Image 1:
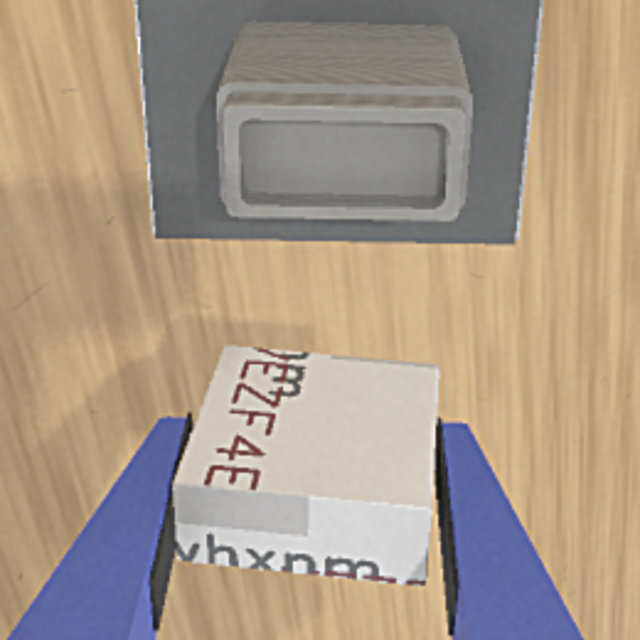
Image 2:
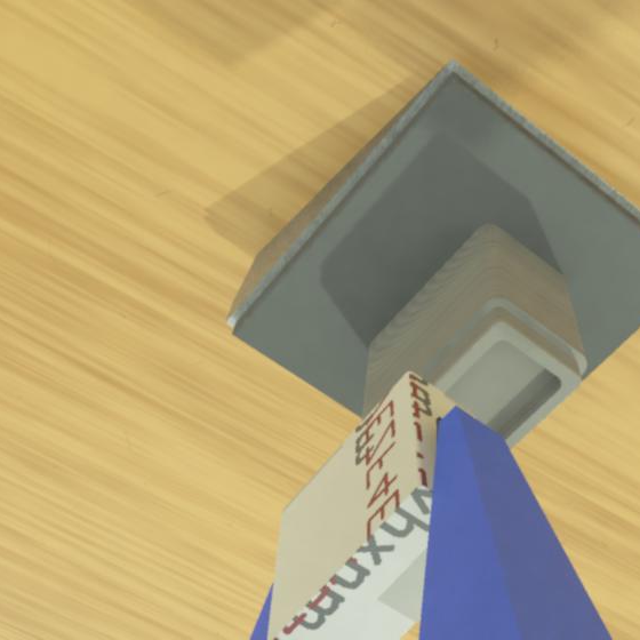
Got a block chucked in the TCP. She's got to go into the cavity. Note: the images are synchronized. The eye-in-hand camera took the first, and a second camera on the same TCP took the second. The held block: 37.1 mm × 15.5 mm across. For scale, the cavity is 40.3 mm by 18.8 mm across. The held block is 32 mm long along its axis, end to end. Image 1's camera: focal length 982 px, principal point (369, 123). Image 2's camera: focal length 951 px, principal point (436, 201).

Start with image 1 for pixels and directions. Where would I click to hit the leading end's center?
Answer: (329, 390)

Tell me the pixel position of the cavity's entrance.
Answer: (343, 165)

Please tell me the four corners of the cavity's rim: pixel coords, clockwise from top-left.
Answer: (238, 119), (450, 123), (444, 209), (241, 205)

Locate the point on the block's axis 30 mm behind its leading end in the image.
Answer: (302, 526)

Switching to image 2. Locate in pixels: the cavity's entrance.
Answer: (472, 419)

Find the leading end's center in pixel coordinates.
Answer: (377, 464)

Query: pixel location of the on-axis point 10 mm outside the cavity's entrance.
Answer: (474, 449)

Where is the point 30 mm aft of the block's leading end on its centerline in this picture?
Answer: (381, 585)

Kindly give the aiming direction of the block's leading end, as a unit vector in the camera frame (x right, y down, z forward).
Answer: [-0.08, -0.35, 0.93]

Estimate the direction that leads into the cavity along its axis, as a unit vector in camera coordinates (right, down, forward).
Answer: [-0.01, -0.42, 0.91]

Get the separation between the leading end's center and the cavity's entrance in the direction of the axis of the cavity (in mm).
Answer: 35.0 mm

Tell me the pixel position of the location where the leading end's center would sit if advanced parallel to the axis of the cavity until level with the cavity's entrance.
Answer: (385, 353)

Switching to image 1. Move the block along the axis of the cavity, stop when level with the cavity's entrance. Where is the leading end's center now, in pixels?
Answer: (334, 276)

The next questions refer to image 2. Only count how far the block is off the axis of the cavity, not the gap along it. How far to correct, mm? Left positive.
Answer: -18.9 mm

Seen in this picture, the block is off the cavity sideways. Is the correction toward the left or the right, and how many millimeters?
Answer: Toward the right, 18.9 mm

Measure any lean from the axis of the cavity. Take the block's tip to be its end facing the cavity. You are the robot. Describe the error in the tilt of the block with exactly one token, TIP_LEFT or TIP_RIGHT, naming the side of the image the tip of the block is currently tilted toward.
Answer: TIP_LEFT

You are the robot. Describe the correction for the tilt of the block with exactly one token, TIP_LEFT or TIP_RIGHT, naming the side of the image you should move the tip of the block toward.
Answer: TIP_RIGHT

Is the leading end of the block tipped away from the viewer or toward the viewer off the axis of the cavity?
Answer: away

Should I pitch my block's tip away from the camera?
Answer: No.

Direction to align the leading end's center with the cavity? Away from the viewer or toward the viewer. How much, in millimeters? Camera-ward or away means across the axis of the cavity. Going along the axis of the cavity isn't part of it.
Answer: away, 17.4 mm

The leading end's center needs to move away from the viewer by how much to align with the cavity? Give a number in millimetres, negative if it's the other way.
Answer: 17.4

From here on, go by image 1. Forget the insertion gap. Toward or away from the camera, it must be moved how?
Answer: Toward the camera
